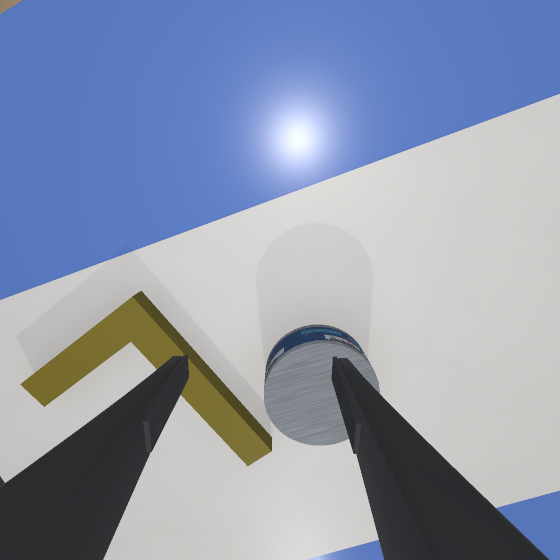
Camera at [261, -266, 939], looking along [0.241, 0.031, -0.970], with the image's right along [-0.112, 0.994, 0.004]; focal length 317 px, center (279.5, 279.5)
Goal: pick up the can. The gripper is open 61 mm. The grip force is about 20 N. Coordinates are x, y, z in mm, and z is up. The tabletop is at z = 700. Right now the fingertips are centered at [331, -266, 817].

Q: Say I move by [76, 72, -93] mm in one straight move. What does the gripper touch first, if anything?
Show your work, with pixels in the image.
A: Path of the gripper's tip: [260, 366] to [349, 403]
Height above the table: 117 mm to 24 mm
After 124 mm, a finger hits the can at [299, 406].
Answer: The can
